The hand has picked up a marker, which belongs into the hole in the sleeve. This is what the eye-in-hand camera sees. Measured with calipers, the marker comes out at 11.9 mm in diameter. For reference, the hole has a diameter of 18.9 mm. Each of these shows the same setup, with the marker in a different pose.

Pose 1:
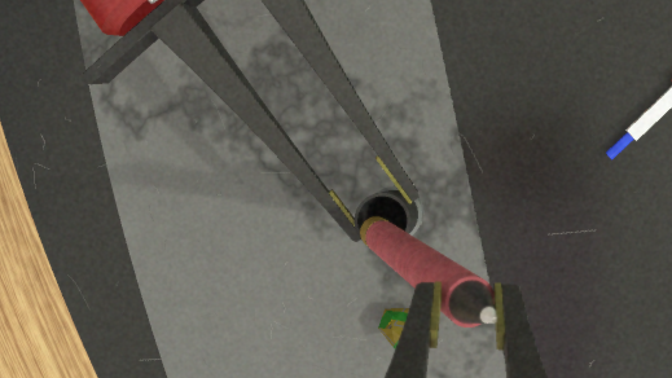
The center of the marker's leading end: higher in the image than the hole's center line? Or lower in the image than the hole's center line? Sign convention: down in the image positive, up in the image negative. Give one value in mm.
3.9

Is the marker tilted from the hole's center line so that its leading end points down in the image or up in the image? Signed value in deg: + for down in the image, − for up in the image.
-4

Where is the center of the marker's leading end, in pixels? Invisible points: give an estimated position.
(375, 232)

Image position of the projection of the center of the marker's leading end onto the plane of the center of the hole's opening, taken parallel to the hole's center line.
(375, 231)

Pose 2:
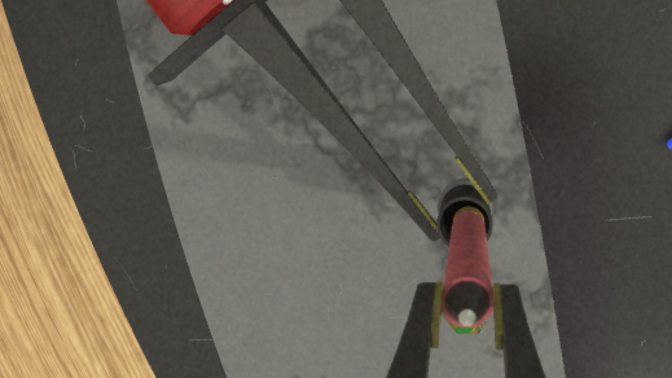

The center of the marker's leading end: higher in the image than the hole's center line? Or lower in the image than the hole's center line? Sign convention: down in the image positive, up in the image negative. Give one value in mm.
-1.2

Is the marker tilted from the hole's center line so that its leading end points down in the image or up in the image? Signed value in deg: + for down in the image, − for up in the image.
0

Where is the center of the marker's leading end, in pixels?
(468, 221)

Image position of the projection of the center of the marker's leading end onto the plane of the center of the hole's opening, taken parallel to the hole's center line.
(468, 221)

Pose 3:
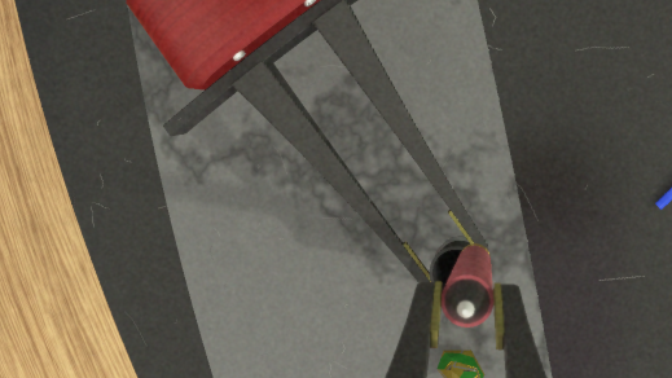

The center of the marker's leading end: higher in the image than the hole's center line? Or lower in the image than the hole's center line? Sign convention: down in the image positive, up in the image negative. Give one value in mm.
-6.7

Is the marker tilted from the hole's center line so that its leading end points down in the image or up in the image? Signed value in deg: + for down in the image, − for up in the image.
0

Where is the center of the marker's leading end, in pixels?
(475, 258)

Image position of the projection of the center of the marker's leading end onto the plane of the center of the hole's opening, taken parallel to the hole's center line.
(475, 256)

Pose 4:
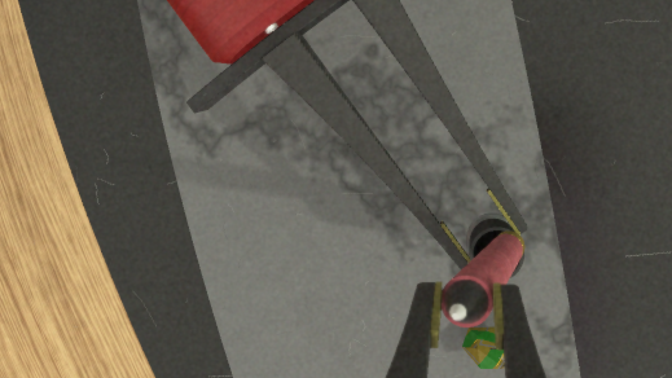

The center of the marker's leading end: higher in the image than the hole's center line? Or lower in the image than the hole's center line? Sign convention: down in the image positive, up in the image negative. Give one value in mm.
-4.0

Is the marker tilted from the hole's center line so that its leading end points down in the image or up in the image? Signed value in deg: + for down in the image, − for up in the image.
0

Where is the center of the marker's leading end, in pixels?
(509, 246)

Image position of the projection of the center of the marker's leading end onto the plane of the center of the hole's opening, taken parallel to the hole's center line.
(508, 244)
